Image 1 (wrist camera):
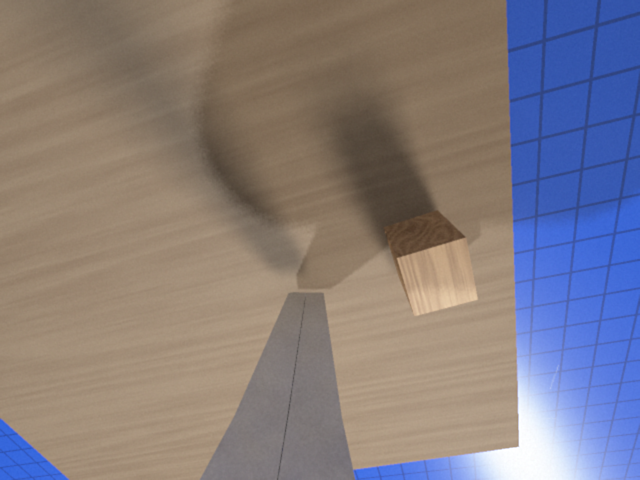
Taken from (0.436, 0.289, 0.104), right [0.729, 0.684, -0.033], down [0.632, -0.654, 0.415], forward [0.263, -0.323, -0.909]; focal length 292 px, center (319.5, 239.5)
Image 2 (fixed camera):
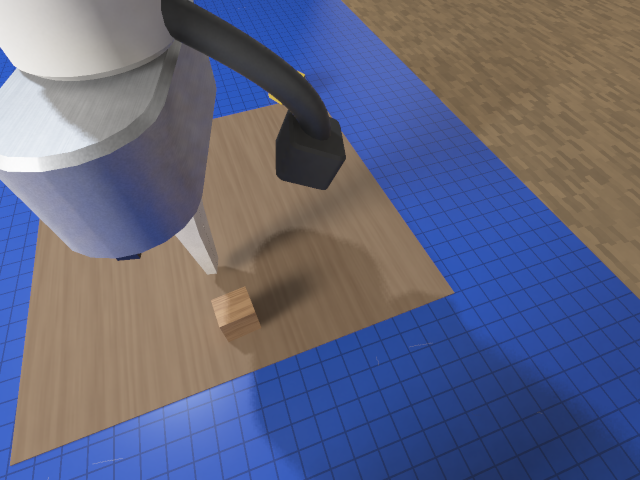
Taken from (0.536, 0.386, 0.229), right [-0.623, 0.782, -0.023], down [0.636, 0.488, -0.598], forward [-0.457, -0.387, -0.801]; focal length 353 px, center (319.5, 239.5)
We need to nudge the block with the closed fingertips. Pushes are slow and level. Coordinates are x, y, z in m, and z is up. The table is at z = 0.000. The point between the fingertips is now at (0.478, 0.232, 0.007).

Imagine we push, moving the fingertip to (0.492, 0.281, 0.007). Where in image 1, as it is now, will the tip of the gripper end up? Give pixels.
(424, 239)

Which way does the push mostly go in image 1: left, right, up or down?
right

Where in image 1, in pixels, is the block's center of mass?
(426, 260)

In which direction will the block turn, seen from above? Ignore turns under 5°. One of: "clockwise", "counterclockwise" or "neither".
clockwise
